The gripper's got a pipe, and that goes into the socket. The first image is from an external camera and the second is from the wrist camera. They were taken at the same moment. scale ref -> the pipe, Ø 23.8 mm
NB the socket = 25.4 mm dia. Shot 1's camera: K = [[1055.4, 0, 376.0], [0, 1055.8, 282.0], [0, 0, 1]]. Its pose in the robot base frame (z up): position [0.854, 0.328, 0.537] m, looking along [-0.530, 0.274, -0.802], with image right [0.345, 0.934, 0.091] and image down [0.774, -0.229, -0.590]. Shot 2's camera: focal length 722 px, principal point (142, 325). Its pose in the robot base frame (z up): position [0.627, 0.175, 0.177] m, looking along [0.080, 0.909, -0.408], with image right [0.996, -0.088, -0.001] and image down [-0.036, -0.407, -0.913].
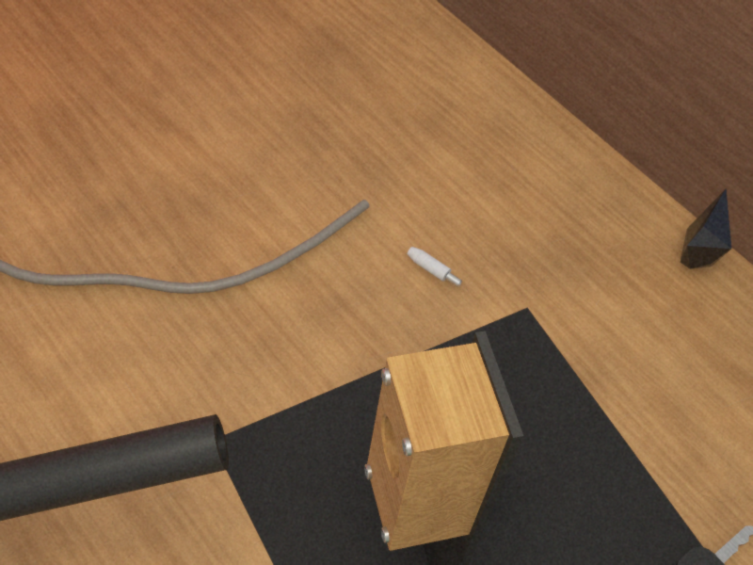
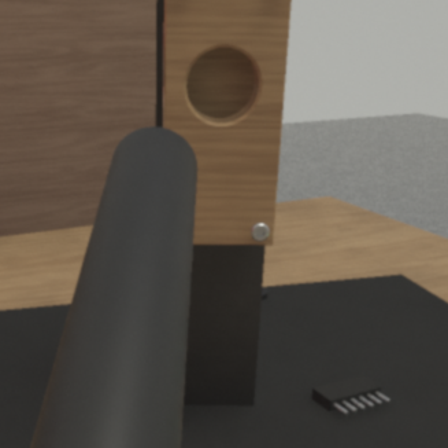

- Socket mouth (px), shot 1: (390, 447)
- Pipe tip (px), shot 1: (221, 442)
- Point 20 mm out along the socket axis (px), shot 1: (342, 455)
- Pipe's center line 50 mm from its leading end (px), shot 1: (105, 468)
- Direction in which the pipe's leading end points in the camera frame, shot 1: [0.97, -0.22, -0.01]
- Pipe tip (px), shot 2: (154, 168)
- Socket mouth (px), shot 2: (222, 86)
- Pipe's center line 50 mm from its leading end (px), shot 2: (137, 267)
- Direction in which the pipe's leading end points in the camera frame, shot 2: [0.09, -0.61, 0.79]
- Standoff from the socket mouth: 66 mm
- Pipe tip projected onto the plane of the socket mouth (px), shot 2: (155, 129)
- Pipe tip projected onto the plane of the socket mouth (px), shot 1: (372, 415)

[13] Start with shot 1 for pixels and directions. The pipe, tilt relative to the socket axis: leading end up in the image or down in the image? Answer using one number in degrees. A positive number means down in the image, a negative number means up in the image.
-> -2.4

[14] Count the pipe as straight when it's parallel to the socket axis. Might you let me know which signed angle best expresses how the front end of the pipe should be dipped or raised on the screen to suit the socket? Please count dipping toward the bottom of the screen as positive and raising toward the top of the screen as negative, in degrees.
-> +2.4°

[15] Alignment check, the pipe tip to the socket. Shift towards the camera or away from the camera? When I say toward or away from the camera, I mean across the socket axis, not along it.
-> Towards

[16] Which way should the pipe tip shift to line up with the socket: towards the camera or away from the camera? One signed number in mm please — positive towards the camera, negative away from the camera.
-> +24

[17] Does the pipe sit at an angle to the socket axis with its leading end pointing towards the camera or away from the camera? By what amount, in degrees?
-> Towards, 13.8°

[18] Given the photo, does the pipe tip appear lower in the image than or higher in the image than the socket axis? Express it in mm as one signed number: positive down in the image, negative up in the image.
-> -14

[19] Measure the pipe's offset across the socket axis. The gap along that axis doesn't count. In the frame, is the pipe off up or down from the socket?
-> up
